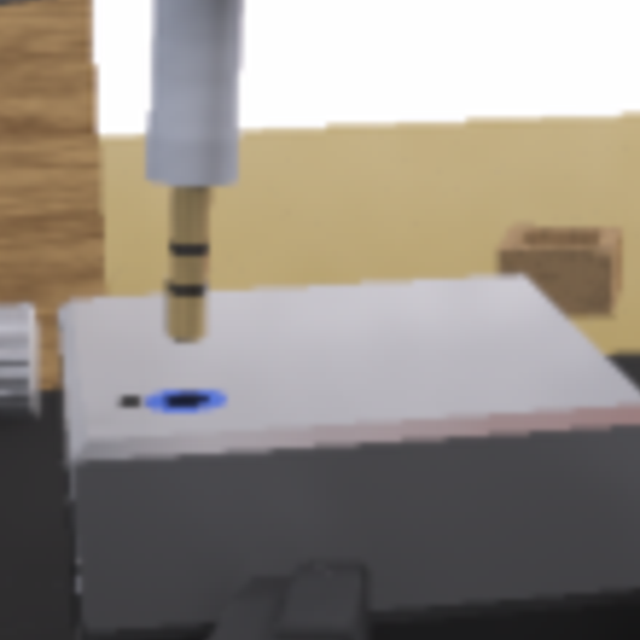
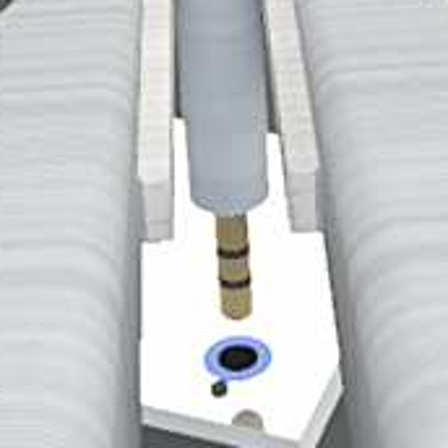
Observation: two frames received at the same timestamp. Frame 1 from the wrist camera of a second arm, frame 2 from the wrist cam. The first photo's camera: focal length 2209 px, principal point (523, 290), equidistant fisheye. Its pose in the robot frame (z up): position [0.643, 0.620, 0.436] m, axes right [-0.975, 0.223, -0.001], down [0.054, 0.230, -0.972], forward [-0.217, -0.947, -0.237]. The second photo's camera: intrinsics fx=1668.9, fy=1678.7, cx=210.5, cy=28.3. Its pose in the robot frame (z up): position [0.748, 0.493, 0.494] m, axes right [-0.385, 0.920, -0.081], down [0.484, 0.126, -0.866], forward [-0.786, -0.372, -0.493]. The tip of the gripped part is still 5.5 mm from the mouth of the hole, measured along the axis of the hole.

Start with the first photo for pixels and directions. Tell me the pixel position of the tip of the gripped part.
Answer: (185, 340)
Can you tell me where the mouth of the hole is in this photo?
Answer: (186, 400)
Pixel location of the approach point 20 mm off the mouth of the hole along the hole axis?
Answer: (177, 172)
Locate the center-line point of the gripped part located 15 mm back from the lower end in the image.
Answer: (191, 166)
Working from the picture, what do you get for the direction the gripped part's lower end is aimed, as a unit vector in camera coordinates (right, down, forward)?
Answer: [-0.07, 0.97, 0.22]
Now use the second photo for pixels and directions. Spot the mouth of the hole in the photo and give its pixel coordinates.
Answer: (237, 358)
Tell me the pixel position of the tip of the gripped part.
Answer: (237, 315)
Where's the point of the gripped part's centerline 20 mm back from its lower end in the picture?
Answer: (226, 138)
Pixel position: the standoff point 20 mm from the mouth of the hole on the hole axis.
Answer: (222, 195)
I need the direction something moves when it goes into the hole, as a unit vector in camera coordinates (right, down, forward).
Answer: [0.08, 0.87, 0.49]
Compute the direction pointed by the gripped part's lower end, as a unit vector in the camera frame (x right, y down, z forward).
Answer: [0.06, 0.90, 0.43]
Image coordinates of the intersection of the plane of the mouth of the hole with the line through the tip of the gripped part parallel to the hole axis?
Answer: (241, 357)
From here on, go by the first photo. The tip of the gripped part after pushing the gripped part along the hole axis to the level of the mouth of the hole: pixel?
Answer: (188, 401)
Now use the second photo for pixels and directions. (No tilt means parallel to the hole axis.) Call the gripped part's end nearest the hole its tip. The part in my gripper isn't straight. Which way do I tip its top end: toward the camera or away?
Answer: Toward the camera.
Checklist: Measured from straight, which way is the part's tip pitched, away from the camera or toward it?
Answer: The tip is pitched 4° toward the camera.
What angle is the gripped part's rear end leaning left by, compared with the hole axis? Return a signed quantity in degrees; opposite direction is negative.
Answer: -1
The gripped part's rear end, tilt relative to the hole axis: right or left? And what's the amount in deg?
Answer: 1 degree right
